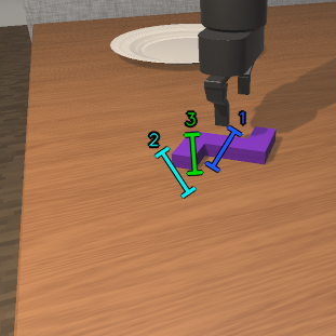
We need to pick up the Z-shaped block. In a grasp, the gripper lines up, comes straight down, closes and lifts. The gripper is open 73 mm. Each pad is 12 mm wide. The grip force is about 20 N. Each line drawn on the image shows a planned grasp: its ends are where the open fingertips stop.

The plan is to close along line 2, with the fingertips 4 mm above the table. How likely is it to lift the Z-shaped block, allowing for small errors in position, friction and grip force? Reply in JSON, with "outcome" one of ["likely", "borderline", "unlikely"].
{"outcome": "unlikely"}
